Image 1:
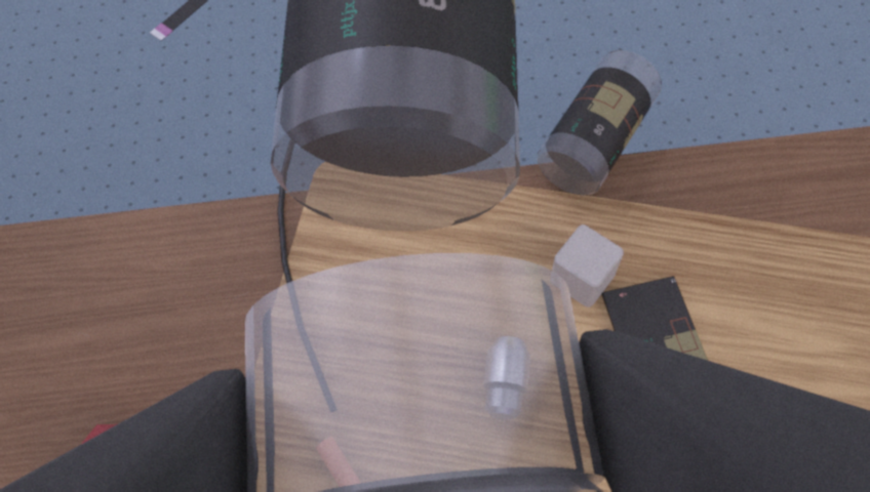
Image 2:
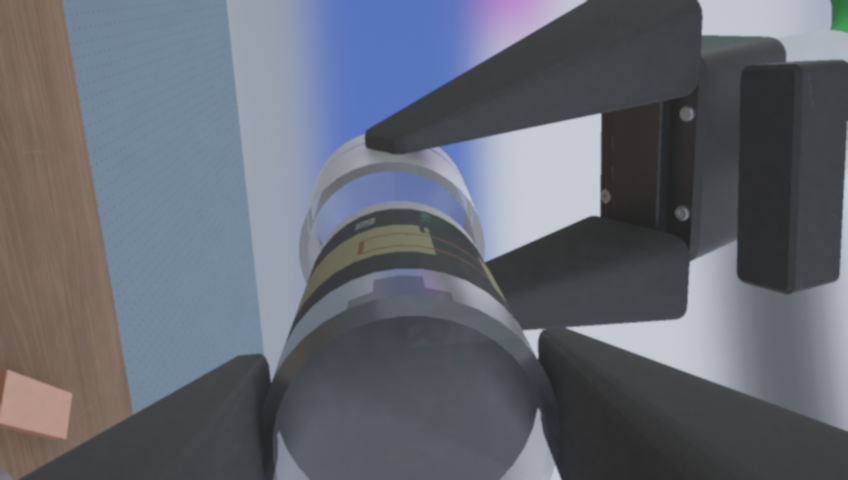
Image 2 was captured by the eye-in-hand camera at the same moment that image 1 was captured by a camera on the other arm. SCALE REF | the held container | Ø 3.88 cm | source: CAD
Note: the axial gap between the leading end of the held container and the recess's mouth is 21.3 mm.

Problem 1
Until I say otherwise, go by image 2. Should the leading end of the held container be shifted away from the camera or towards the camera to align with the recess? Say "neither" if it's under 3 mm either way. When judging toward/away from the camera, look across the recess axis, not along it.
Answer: neither
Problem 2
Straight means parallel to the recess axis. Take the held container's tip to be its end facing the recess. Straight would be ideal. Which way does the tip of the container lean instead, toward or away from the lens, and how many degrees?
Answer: Away from the lens, 7°
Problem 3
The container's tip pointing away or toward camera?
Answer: away
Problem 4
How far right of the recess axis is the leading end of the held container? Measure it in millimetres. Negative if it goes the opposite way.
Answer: 1
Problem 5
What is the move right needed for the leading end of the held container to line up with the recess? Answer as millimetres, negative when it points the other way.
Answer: -1
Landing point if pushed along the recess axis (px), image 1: [408, 314]
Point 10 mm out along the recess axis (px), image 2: [393, 266]
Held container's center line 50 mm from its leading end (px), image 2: [405, 364]
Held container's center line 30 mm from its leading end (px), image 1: [401, 29]
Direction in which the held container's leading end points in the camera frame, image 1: [-0.01, 0.92, -0.39]
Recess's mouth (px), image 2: [392, 252]
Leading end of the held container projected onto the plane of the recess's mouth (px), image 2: [396, 252]
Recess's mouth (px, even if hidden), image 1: [409, 316]
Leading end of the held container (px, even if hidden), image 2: [398, 284]
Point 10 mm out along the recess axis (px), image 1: [403, 254]
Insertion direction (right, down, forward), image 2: [-0.06, -0.32, 0.94]
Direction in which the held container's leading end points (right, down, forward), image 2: [-0.05, -0.20, 0.98]
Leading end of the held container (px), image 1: [395, 185]
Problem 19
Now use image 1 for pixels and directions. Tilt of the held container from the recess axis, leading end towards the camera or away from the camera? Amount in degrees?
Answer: 0°
